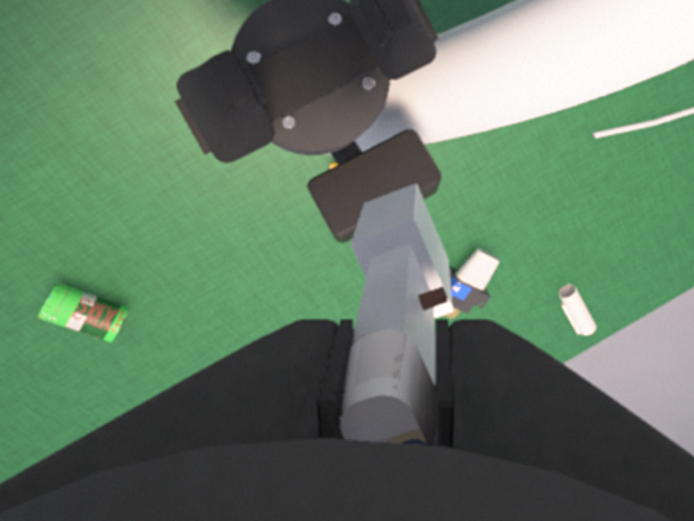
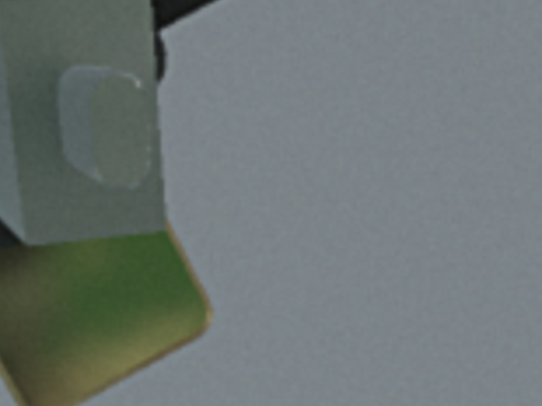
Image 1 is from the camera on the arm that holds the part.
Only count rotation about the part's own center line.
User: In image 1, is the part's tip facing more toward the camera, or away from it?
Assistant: Away

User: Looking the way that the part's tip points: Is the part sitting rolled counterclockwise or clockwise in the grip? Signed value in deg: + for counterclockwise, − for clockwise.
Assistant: 22
